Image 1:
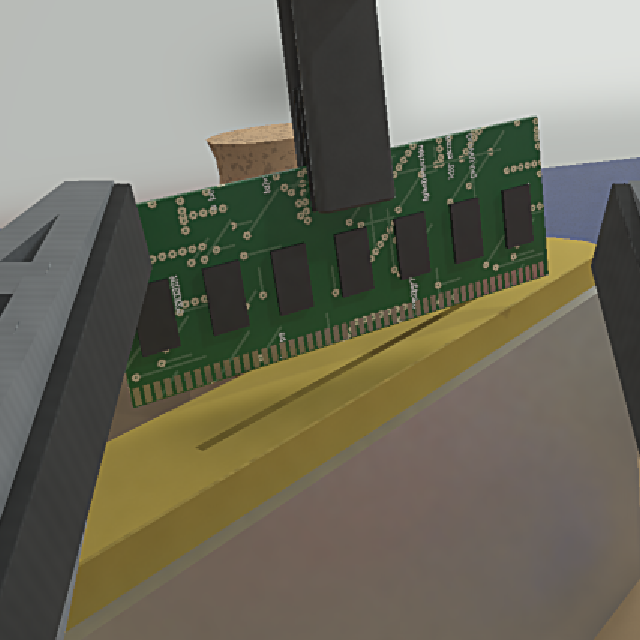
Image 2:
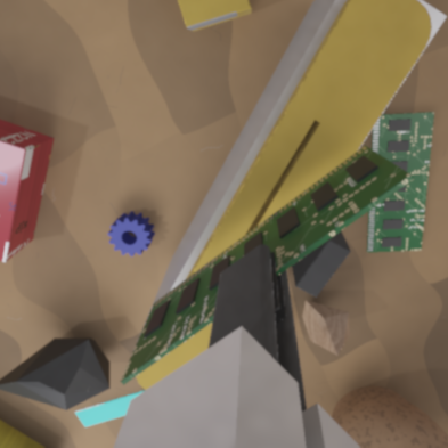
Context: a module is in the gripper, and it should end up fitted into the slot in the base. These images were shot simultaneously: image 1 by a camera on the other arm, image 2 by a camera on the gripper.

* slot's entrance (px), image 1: (379, 349)
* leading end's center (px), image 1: (363, 333)
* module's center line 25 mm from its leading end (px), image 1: (348, 223)
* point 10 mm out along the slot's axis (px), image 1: (375, 306)
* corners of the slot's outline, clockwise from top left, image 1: (203, 442), (494, 283), (501, 284), (211, 446)
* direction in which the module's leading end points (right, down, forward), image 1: [0.12, 0.96, 0.25]
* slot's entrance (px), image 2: (249, 233)
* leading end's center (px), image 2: (254, 230)
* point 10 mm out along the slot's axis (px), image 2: (248, 246)
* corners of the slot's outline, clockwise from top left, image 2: (311, 124), (317, 127), (196, 324), (191, 322)
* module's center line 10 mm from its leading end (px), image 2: (254, 241)
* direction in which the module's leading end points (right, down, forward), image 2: [0.00, -0.26, 0.97]
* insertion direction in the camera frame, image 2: [0.01, -0.30, 0.95]
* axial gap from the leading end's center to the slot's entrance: 5.6 mm
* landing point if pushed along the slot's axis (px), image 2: (254, 223)
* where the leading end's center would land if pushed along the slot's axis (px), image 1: (365, 357)
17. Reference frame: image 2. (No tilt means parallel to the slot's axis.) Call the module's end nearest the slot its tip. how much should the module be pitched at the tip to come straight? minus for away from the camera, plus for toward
+3°
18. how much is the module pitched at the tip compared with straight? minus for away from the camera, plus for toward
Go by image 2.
-3°
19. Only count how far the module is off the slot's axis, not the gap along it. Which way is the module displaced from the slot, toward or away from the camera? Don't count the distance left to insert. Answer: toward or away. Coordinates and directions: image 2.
toward
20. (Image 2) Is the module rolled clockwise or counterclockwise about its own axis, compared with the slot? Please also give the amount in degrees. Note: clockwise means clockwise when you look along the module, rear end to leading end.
clockwise, 22 degrees
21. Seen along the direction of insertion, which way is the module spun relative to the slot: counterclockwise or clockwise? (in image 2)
It's spun clockwise.
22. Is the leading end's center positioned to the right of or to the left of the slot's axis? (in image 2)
right
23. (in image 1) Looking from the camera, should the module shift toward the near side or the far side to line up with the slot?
Far side
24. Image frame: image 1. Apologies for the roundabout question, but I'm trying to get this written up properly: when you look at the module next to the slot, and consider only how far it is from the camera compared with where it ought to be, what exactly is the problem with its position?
It's too close to the camera
